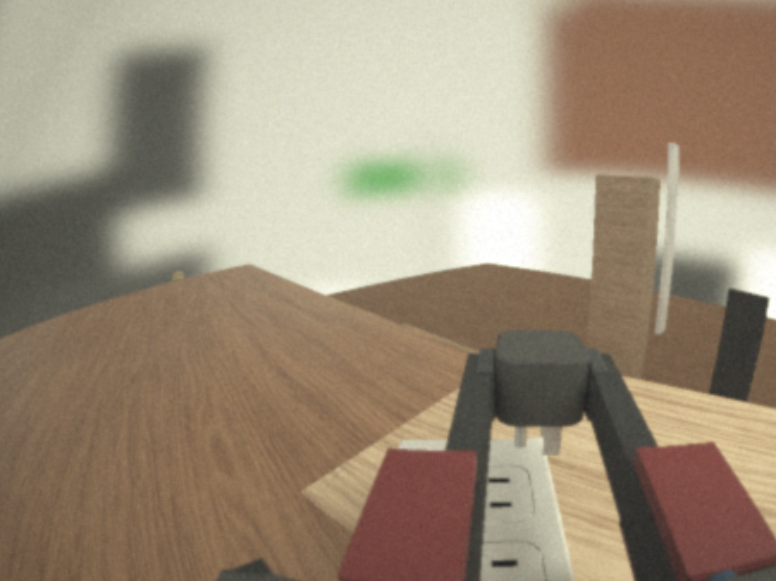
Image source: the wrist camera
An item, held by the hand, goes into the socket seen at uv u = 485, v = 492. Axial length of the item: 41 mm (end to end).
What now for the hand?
Twist the item 3.7° counterclockwise, as seen from its upper end. Shift the item 18.2 mm left and 18.2 mm to the near side. Then guide it straight in.

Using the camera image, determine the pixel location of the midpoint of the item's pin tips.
x=535, y=445

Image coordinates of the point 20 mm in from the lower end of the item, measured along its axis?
x=538, y=398

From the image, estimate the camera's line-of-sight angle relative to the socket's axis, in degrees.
46.9

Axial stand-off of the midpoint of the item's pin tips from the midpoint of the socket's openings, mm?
7.6 mm

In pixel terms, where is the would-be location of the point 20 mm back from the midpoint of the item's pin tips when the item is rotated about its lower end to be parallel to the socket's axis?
x=537, y=399

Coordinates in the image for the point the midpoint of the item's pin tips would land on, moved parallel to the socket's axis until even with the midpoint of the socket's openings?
x=535, y=461
